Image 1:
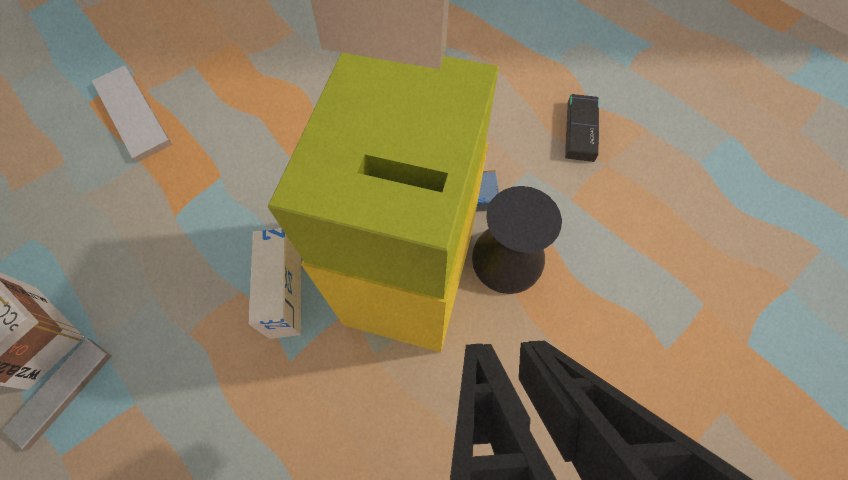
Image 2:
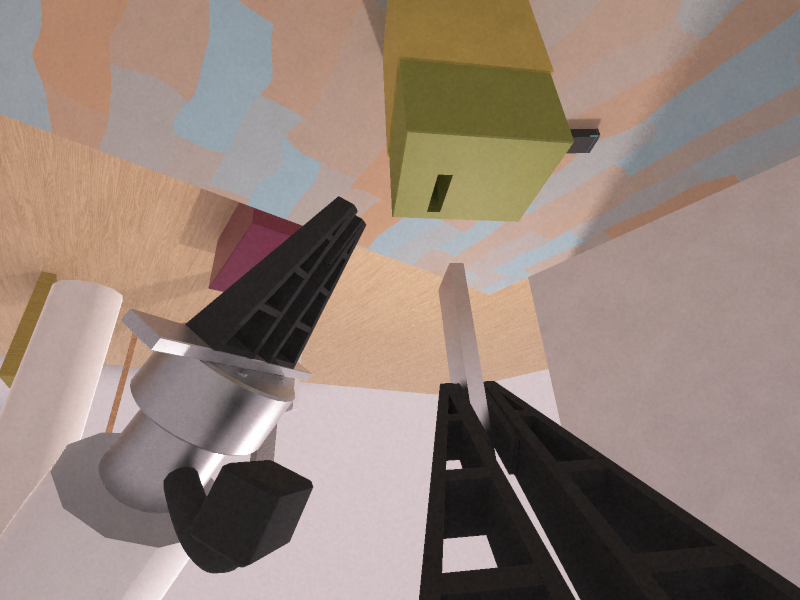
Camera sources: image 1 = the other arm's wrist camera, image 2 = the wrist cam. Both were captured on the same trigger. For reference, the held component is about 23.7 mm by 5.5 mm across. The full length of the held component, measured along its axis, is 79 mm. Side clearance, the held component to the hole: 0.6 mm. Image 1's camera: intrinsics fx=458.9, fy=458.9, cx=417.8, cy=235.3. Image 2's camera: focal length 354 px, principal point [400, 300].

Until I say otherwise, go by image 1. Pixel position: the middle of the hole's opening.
[402, 173]
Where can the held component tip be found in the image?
[383, 50]
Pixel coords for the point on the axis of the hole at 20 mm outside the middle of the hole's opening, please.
[397, 127]
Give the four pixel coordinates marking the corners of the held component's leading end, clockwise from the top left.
[330, 31], [445, 50], [439, 70], [321, 49]
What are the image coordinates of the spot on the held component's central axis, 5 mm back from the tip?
[381, 28]
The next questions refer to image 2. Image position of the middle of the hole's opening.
[439, 194]
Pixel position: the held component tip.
[449, 277]
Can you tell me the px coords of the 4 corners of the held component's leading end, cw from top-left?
[449, 262], [463, 262], [450, 289], [438, 289]
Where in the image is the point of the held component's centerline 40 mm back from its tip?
[464, 376]
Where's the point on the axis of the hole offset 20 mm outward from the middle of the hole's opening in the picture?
[443, 230]
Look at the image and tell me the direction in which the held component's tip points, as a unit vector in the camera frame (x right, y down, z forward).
[-0.08, -0.92, 0.38]
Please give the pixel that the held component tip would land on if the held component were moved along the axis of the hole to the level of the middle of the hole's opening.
[439, 192]
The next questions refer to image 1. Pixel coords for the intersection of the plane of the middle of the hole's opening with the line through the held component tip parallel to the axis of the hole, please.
[398, 171]
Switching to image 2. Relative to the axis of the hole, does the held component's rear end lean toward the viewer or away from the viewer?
away
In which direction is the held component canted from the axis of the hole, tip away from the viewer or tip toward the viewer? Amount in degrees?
toward, 2 degrees
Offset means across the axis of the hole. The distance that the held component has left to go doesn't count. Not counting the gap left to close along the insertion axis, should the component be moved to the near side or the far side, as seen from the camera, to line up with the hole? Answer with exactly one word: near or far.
far
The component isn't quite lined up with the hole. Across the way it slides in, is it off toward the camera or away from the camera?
toward
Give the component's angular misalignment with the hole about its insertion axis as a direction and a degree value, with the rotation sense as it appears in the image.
anticlockwise 3 deg
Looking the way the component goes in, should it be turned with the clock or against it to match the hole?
With it
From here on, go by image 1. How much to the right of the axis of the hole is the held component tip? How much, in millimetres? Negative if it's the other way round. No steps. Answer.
-1.2
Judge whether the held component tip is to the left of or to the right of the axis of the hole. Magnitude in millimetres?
left, 1.2 mm
